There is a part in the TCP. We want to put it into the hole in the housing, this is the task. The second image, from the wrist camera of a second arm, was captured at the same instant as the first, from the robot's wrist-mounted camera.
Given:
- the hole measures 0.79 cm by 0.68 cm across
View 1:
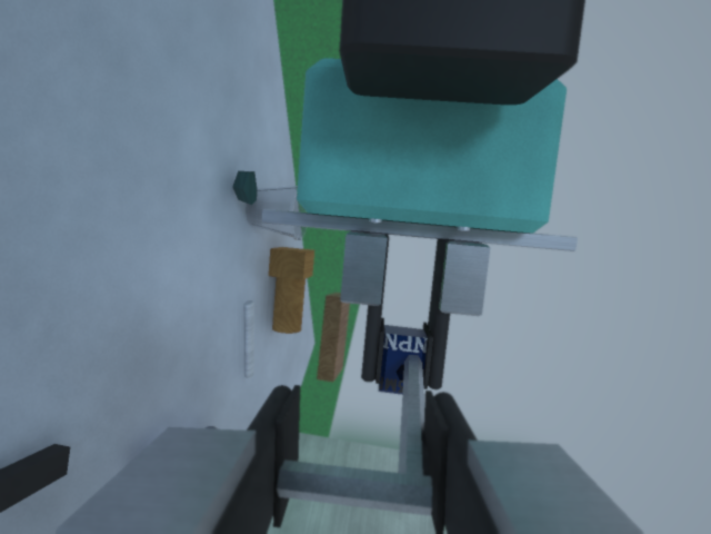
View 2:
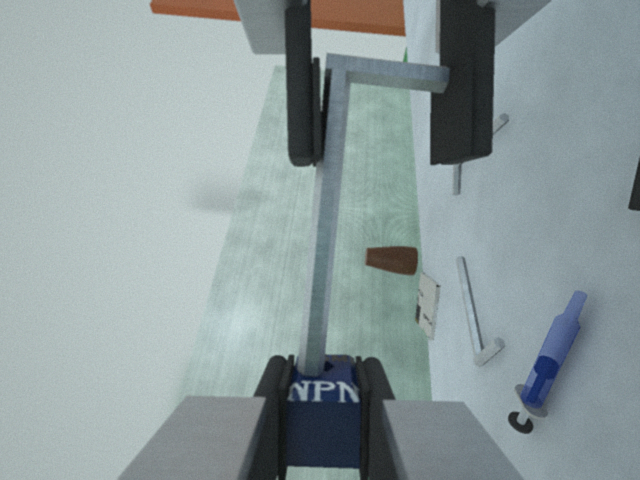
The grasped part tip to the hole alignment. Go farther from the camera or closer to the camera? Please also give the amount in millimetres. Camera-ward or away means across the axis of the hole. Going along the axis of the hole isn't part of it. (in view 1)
farther, 4 mm
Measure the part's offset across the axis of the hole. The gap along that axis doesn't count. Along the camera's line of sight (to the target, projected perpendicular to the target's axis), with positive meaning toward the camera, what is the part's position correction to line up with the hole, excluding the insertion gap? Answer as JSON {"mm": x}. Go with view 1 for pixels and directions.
{"mm": -4}
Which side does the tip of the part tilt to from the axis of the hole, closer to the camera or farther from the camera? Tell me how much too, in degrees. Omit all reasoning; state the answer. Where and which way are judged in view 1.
closer, 1°
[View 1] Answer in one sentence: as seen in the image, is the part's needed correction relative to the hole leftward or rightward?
Its needed correction is leftward.
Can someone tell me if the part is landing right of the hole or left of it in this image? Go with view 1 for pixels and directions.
It's landing right of it.
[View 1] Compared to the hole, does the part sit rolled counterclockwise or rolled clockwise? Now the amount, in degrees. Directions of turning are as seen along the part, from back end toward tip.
counterclockwise, 4°
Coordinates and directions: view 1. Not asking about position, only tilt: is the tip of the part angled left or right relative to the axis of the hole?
right
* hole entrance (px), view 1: [405, 372]
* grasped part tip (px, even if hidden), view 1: [413, 361]
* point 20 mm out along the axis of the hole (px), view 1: [408, 391]
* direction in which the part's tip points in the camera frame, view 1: [0.14, -0.08, 0.99]
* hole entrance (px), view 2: [320, 365]
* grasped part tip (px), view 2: [310, 372]
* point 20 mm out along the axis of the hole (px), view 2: [321, 296]
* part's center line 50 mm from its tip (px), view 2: [327, 186]
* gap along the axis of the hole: 1 mm
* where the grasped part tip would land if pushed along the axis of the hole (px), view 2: [310, 374]
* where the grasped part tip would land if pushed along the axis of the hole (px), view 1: [413, 361]
